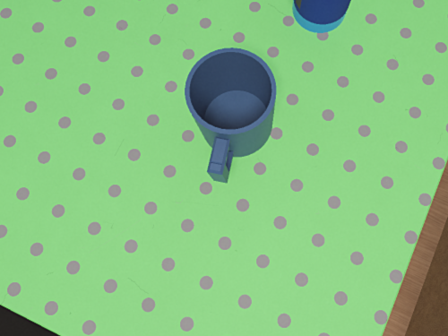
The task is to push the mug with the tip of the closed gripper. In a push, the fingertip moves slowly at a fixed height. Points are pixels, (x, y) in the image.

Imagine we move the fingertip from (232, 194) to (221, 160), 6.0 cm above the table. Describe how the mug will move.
It slides, and turns clockwise by about 10° (seen from above).
